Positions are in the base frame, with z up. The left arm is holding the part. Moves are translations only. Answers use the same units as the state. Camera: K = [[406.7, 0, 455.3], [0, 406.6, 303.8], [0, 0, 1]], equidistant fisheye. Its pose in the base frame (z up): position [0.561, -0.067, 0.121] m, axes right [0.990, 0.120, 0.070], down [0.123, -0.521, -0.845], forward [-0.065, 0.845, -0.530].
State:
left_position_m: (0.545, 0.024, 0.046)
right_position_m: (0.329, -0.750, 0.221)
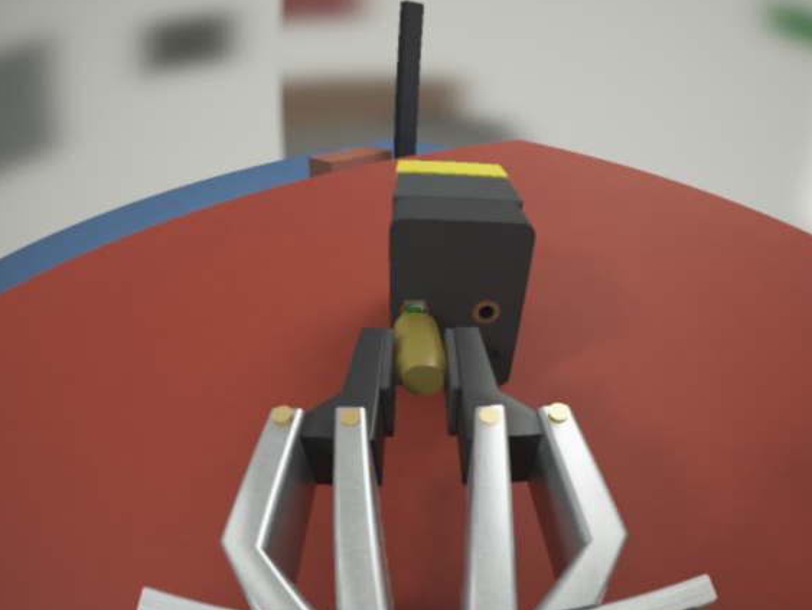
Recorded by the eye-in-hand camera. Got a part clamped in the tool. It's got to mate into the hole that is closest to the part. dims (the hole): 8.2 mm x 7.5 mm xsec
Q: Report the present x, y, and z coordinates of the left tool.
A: (0.545, 0.024, 0.046)
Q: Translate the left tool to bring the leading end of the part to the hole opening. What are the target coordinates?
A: (0.545, 0.027, 0.047)
